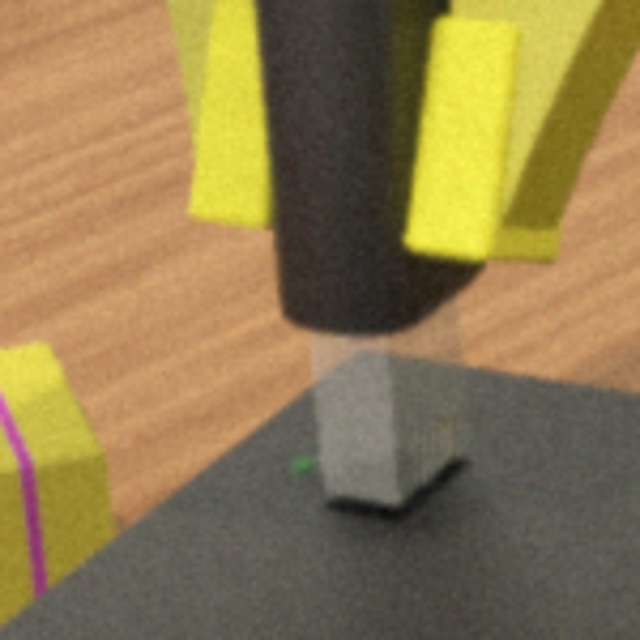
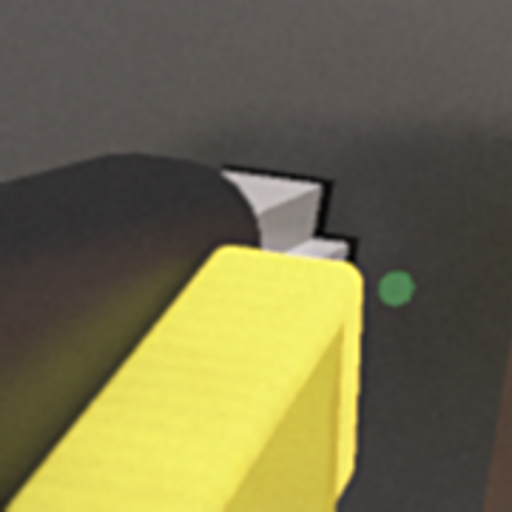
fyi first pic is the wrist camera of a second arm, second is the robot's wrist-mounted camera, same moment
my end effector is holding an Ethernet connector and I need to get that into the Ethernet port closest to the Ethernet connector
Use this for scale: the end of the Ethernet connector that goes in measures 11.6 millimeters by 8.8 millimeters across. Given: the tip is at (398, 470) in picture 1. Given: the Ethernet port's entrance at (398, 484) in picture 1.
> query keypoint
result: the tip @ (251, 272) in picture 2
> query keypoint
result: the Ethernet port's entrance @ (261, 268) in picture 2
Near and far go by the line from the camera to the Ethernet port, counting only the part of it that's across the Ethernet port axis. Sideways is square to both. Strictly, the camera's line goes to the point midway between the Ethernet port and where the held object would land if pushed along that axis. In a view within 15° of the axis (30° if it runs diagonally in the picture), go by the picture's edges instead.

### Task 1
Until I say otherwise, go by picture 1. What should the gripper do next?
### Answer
It's lined up and straight, so slide it straight in.
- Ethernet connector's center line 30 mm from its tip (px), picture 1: (370, 109)
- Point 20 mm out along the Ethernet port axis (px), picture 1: (380, 248)
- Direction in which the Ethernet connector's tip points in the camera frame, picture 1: [0.08, 0.92, 0.37]
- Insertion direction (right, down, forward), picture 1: [0.08, 0.92, 0.37]
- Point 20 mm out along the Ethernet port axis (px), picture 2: (98, 355)
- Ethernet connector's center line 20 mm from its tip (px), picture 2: (83, 361)
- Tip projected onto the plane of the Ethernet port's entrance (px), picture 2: (260, 267)
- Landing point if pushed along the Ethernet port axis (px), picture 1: (399, 485)
